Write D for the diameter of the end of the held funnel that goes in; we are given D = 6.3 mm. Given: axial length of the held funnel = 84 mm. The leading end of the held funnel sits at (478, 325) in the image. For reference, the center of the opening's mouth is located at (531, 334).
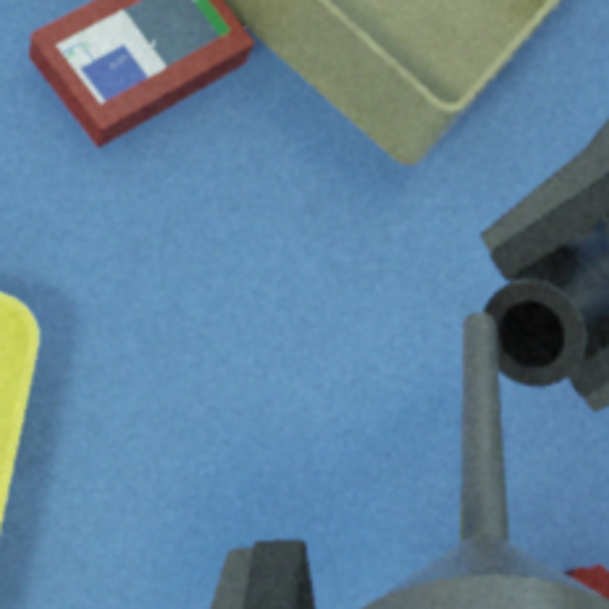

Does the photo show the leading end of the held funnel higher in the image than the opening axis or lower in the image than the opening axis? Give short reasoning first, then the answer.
Tip at (478, 325), opening at (531, 334)
Gap along the axis ≈ 17.1 mm
Pushed straight in, it lands at (516, 297)
Its miss has a component of 34.9 px up in the image
Scale that way ≈ 5.95 px/mm
Offset = 34.9 / 5.95 = 5.9 mm
=> higher
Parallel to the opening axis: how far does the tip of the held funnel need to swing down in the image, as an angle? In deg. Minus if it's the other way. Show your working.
Tip at (478, 325)
50 mm back along its center line: (485, 556)
If it were straight, that would be at (329, 439)
The difference has a component of 110.8 px down in the image
At about 7.67 px/mm, that's 110.8 / 7.67 = 14.4 mm
Its tail end leans asin(14.4 / 50) = 17° that way, so its tip points up in the image
=> +17
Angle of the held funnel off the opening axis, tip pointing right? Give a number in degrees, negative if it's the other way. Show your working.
Tip at (478, 325)
50 mm back along its center line: (485, 556)
If it were straight, that would be at (329, 439)
The difference has a component of 139.4 px right
At about 7.85 px/mm, that's 139.4 / 7.85 = 17.8 mm
Its tail end leans asin(17.8 / 50) = 21° that way, so its tip points left
=> -21
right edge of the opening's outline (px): (564, 338)
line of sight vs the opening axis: 24°
